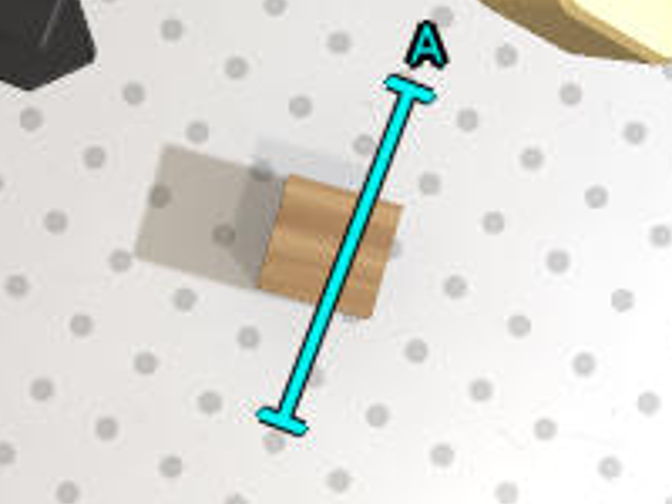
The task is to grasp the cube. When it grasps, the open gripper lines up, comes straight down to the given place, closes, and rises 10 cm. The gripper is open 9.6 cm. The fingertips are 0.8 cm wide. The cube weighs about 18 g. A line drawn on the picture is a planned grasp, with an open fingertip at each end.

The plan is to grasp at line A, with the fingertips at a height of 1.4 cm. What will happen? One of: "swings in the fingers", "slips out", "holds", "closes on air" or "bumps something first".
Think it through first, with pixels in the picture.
Open fingertips: [282, 421] and [409, 89]
Way in: clear.
The fingers overlap it by 1.7 cm from their tips.
Width at the pads: 3.1 cm
Once gripped, the pads press on it about 5° from head-on.
Weight: about 18 g
Center of mass: [327, 247], 0.6 cm horizontally from the middle of where it's gripped
The pads can hold that.
Answer: holds
